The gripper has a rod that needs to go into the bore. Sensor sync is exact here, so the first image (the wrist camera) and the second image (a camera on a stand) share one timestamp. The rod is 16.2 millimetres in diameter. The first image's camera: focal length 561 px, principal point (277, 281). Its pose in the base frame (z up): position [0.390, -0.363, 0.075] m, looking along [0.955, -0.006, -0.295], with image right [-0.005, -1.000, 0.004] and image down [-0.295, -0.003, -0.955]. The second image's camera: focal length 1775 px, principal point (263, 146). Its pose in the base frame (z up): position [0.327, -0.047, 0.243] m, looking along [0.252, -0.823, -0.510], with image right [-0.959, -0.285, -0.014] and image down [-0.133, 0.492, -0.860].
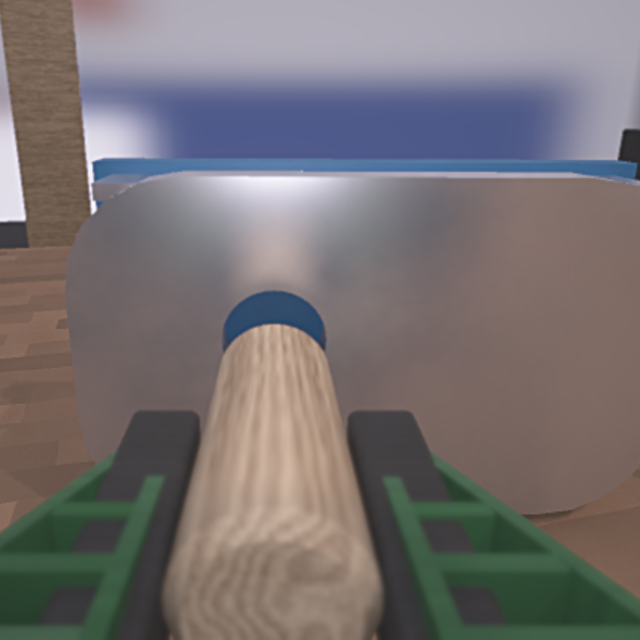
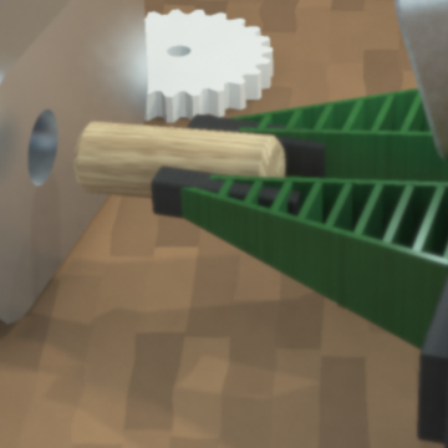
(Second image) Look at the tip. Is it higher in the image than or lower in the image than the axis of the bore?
lower
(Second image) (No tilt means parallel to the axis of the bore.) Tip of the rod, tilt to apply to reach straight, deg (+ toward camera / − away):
2°
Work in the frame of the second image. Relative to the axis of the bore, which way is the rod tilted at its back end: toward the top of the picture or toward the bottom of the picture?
up
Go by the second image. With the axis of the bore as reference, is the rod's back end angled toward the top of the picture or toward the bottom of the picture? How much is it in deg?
up, 3°
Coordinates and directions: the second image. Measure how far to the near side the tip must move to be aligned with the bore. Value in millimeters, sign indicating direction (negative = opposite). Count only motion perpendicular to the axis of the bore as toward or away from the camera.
0.5
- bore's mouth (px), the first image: (274, 340)
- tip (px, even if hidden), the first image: (274, 373)
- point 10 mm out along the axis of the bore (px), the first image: (274, 367)
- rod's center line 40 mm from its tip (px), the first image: (273, 568)
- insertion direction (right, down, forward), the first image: [-0.01, -0.30, 0.96]
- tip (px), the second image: (85, 156)
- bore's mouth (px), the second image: (43, 147)
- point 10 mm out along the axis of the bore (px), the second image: (84, 153)
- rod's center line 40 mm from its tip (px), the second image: (254, 171)
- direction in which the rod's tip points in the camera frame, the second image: [-0.95, -0.08, 0.29]
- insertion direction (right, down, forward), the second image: [-0.96, -0.13, 0.25]
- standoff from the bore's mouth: 10.2 mm
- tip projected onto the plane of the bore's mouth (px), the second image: (43, 150)
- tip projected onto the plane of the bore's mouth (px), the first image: (274, 345)
